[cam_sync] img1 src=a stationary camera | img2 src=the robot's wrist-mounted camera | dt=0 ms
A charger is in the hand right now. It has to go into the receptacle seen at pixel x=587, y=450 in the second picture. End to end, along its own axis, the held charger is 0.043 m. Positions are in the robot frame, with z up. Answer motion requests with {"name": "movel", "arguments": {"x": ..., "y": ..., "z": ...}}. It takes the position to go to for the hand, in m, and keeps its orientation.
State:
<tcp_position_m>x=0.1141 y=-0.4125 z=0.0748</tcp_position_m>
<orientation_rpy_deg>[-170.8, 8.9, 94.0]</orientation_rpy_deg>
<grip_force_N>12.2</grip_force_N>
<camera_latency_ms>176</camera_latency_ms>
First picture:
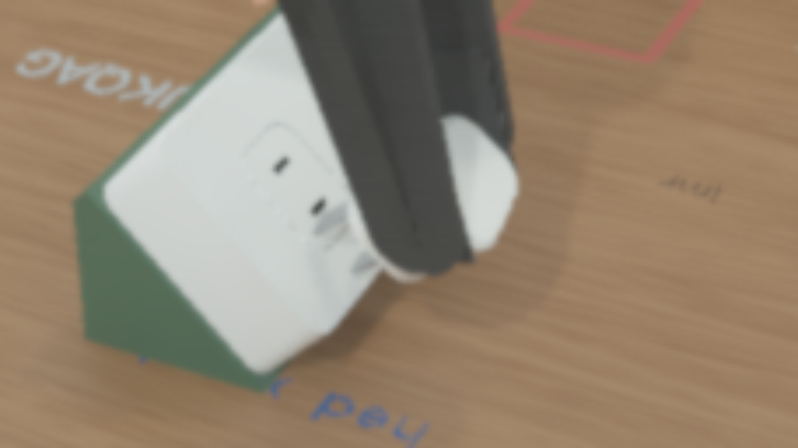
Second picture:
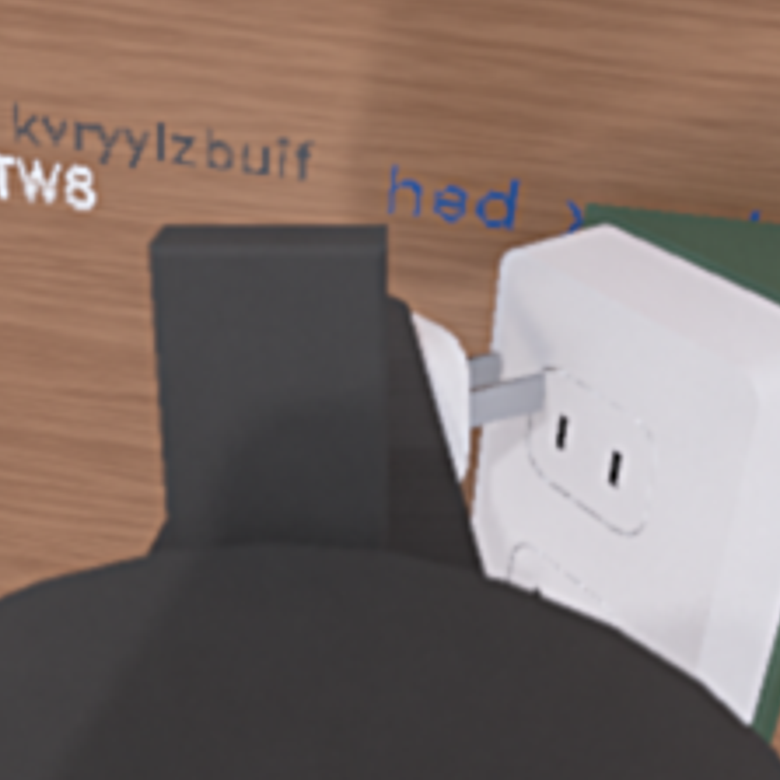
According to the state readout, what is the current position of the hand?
x=0.1141 y=-0.4125 z=0.0748
